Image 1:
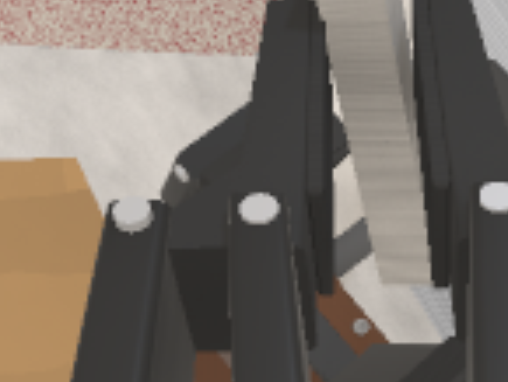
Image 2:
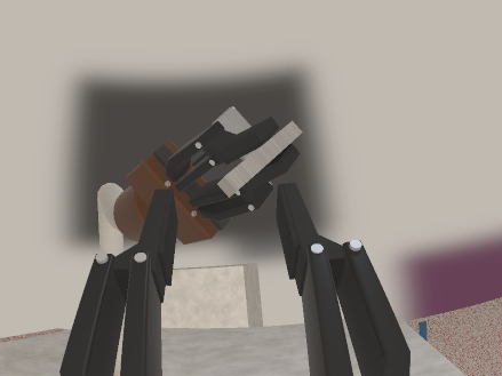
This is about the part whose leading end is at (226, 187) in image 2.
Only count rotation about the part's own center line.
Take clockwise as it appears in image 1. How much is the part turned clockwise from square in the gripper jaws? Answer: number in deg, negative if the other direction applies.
11.7
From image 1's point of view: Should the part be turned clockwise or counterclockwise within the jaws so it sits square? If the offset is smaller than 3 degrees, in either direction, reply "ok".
counterclockwise
